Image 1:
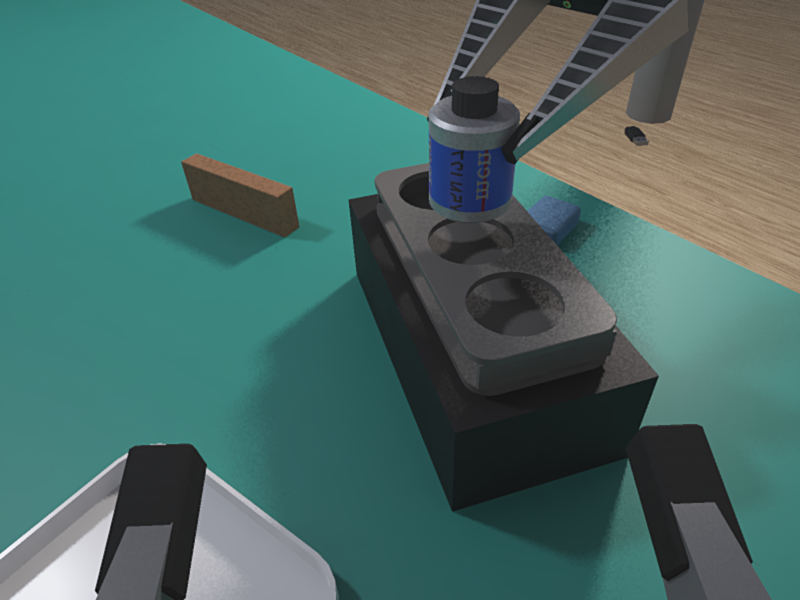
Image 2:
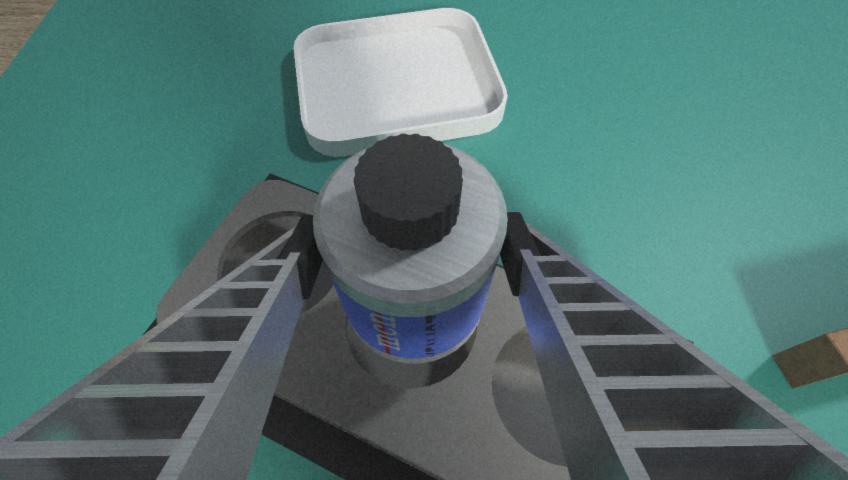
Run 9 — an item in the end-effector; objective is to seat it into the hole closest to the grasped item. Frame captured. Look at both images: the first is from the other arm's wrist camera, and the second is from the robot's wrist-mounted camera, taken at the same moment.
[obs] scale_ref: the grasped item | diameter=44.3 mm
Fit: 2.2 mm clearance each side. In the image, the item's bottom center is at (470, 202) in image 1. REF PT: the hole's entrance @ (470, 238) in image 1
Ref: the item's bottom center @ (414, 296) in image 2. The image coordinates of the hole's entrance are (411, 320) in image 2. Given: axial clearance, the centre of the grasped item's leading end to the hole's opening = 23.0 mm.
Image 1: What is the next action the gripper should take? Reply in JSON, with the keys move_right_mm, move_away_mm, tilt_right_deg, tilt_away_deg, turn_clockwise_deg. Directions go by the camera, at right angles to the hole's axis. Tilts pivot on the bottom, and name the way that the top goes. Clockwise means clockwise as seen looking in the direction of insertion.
{"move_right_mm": 1.3, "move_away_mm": -1.2, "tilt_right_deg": 0, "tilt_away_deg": 0, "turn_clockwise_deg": 0}
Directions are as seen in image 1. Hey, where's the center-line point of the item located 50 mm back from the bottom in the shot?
(474, 114)
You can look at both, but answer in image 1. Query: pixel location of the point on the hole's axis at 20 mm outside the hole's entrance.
(472, 208)
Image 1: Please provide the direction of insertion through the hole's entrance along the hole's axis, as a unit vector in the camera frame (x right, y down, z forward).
[0.04, 0.75, 0.66]
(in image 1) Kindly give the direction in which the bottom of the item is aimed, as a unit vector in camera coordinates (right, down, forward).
[0.04, 0.75, 0.66]
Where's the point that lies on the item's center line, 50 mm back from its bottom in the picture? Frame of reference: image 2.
(410, 213)
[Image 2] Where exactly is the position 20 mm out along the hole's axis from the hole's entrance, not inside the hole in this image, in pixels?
(409, 300)
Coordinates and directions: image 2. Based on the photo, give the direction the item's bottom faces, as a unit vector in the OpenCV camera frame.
[0.00, 0.49, 0.87]
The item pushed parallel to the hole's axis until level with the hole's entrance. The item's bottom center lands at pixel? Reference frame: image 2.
(416, 320)
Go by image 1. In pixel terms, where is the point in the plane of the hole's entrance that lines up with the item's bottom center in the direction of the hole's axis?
(468, 237)
